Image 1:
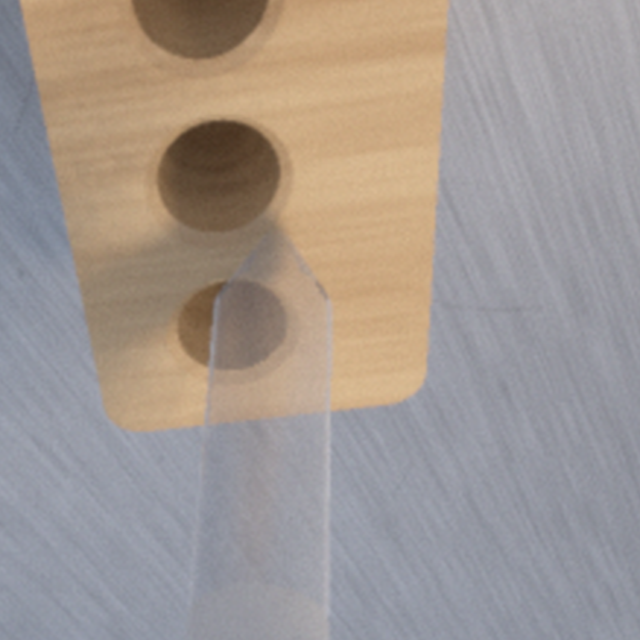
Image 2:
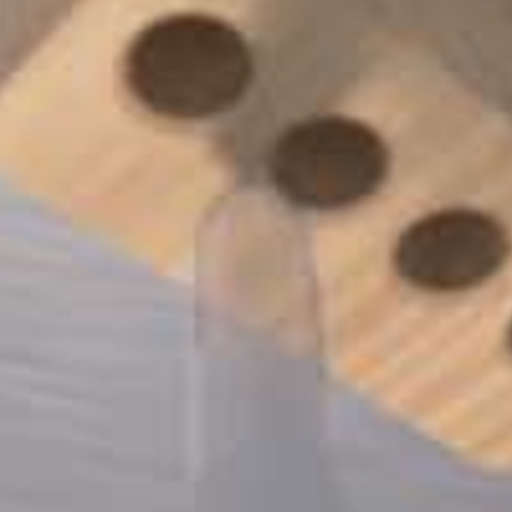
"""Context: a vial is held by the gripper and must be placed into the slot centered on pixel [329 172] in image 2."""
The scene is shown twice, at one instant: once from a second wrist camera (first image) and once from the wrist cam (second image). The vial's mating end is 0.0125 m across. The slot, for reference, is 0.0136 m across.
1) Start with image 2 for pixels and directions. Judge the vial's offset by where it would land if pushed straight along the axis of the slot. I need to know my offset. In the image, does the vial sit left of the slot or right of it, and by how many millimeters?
Left of it, 9 mm

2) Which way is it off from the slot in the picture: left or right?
Left

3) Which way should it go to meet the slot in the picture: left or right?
Right

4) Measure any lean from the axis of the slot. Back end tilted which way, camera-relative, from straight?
Toward the camera.

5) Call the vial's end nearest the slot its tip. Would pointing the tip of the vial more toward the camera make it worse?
No
